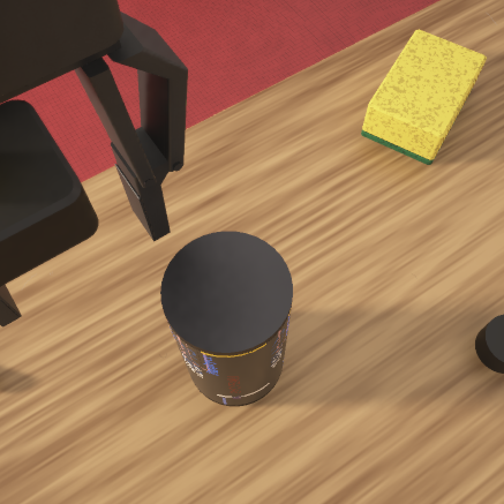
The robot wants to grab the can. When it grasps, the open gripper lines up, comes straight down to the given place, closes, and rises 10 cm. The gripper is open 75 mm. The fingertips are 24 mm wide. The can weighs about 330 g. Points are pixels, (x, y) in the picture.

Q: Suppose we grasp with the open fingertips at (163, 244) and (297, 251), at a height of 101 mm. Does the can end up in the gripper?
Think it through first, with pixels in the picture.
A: Way in: clear.
The fingers overlap it by 21 mm from their tips.
They meet a corner or a slope.
That's too steep for friction to hold.
Answer: No.
